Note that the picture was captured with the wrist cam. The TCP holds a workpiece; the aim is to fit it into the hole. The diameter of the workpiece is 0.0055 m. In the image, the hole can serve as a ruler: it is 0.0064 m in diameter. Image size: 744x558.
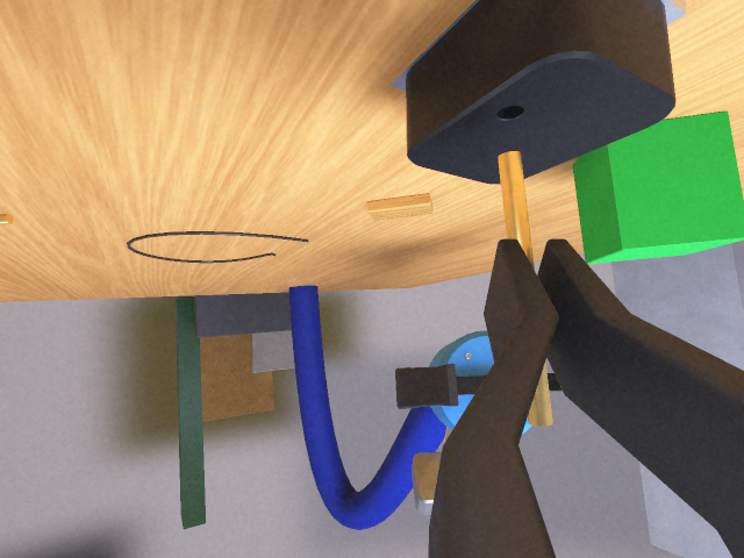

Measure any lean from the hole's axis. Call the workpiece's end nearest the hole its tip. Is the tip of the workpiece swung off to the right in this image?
No.

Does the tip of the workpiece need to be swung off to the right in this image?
Yes.

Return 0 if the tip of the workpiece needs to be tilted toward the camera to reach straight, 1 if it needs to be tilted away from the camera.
1

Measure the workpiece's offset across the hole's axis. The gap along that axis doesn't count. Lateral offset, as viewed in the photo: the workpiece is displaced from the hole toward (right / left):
Left

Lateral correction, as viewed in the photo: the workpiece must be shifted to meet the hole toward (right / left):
Right

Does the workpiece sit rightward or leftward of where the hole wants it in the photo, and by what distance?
Leftward, 0.8 mm
